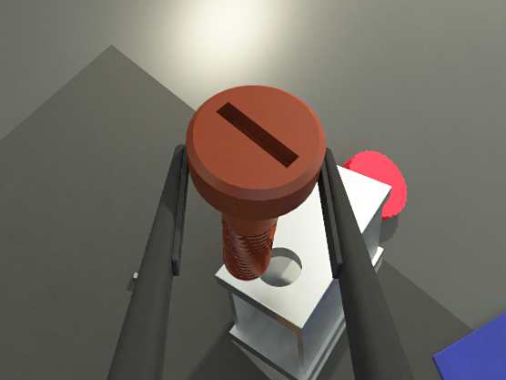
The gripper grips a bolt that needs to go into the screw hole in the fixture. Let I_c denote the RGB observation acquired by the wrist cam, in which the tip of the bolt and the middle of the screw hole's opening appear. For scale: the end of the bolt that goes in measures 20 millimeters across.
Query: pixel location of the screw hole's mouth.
(279, 266)
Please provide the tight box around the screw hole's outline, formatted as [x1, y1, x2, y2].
[256, 247, 301, 286]
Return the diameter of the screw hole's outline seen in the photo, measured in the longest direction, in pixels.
46 px
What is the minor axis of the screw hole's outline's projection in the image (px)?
39 px
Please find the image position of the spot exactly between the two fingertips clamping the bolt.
(252, 152)
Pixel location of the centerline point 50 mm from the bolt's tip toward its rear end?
(250, 203)
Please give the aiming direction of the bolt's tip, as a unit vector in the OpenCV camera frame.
[-0.01, 0.60, 0.80]
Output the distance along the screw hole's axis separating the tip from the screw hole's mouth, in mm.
18.8 mm
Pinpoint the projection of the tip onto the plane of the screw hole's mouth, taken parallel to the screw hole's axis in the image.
(250, 283)
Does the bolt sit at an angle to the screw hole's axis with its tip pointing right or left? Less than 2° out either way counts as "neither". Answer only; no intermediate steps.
Left
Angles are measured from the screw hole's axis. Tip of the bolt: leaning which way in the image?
Left
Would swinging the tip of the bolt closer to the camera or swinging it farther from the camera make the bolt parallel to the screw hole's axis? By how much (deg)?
Closer, 14°
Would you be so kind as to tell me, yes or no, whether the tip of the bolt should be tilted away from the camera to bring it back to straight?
No
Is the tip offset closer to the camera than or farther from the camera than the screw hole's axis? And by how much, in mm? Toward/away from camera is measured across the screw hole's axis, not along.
Closer, 6.7 mm
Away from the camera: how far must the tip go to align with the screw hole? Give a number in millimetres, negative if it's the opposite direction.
6.7
